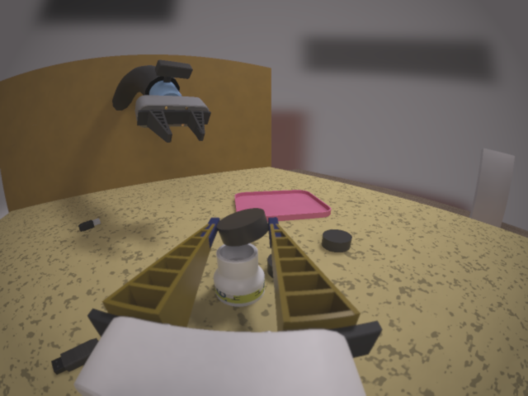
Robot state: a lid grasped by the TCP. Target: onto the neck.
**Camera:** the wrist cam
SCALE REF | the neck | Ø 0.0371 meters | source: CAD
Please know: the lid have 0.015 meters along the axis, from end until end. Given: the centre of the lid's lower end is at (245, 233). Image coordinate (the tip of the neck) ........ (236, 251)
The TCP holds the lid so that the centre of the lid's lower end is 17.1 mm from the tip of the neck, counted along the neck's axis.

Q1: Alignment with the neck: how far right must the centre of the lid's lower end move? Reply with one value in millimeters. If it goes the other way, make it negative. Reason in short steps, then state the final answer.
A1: Lower end at (245, 233), neck at (236, 251)
Gap along the axis ≈ 17.1 mm
Pushed straight on, it lands at (246, 251)
Its miss has a component of 9.4 px right
Scale that way ≈ 1.14 px/mm
Offset = 9.4 / 1.14 = 8.2 mm
Answer: -8.2

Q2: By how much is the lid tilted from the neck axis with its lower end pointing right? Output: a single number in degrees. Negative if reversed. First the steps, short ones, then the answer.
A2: Lower end at (245, 233)
10 mm back along its center line: (241, 223)
If it were straight, that would be at (245, 223)
The difference has a component of 3.1 px left
At about 1.21 px/mm, that's 3.1 / 1.21 = 2.6 mm
Its tail end leans asin(2.6 / 10) = 15° that way, so its lower end points right
Answer: 15

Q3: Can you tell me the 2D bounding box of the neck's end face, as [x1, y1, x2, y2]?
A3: [216, 241, 257, 262]

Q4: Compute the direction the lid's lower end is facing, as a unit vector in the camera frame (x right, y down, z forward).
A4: [0.26, 0.93, 0.27]

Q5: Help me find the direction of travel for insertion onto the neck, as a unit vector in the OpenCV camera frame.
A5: [0.00, 0.96, 0.29]
